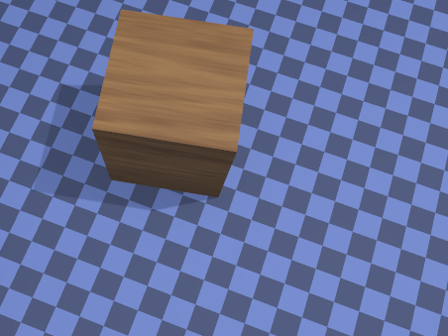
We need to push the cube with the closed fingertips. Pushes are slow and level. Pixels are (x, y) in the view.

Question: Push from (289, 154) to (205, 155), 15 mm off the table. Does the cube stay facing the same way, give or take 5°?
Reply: No.
